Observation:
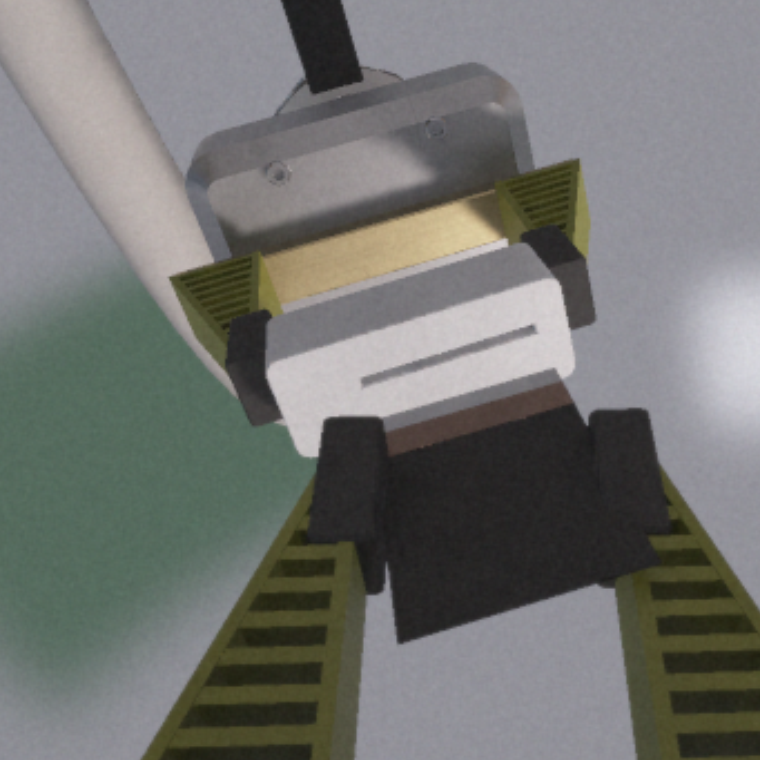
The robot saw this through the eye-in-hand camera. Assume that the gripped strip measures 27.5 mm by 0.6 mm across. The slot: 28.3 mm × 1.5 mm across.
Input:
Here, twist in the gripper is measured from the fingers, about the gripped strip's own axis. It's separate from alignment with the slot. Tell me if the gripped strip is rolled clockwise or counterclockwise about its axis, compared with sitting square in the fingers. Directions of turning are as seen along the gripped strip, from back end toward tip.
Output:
counterclockwise
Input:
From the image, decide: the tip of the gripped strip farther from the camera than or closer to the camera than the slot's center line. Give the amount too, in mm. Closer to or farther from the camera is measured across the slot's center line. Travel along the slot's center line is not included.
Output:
farther, 0.1 mm
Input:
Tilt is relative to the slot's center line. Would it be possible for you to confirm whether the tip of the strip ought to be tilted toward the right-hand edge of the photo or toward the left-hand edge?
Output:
It ought to be tilted toward the left-hand edge.
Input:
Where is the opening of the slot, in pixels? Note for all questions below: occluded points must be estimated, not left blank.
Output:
[448, 355]
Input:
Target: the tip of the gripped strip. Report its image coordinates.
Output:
[463, 395]
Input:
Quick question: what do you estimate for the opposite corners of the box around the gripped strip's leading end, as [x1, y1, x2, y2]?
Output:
[373, 368, 551, 423]
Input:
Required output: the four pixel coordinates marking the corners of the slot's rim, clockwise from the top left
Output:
[359, 379], [534, 324], [536, 332], [362, 386]
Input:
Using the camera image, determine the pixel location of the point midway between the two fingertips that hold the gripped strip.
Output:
[486, 443]
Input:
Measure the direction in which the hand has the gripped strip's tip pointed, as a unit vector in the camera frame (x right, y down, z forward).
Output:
[-0.19, -0.46, 0.87]
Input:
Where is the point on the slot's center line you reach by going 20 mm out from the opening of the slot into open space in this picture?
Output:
[475, 421]
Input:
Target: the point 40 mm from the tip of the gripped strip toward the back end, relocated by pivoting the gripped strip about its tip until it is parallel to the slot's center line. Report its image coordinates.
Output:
[541, 588]
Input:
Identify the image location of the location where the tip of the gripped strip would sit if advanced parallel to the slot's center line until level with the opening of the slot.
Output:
[447, 356]
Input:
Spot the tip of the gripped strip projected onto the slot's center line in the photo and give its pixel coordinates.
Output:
[464, 394]
